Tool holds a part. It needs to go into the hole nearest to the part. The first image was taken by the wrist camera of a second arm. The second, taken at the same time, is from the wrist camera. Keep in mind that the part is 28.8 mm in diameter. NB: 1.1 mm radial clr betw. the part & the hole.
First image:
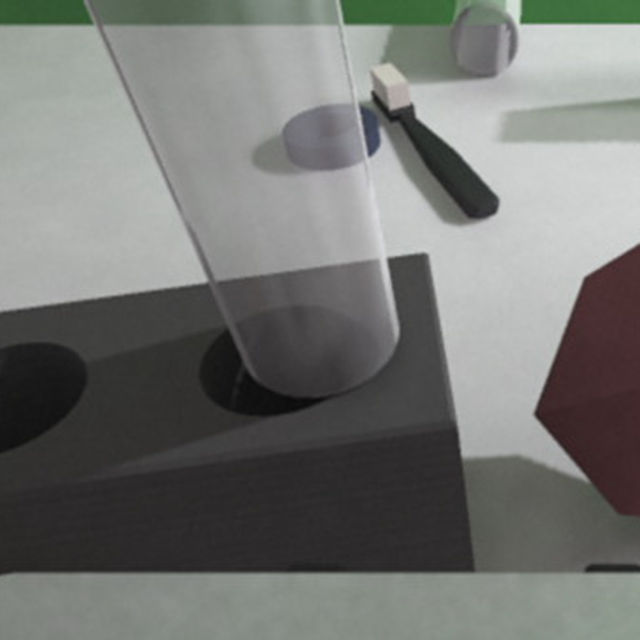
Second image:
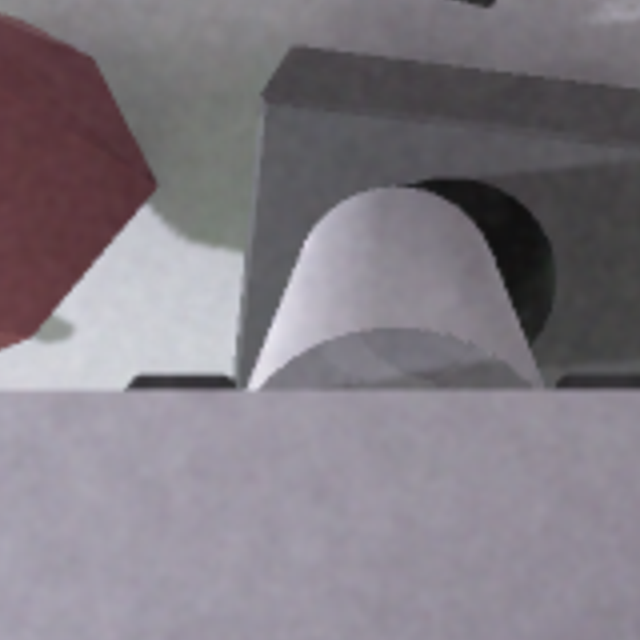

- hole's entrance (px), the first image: (282, 357)
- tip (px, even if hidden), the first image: (321, 340)
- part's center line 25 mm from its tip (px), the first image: (286, 226)
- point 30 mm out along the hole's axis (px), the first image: (231, 205)
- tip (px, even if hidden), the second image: (396, 285)
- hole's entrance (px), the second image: (449, 281)
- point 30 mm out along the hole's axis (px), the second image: (454, 354)
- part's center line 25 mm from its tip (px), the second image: (396, 324)
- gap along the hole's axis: 2 mm
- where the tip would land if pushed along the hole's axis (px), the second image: (396, 282)
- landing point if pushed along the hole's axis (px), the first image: (323, 347)

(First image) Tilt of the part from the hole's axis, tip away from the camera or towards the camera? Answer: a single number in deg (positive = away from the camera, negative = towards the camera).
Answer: 6

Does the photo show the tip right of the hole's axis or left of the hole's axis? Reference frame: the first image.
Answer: right

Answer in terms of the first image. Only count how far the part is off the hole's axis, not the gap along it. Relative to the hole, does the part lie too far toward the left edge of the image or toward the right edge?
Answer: It lies too far toward the right edge.
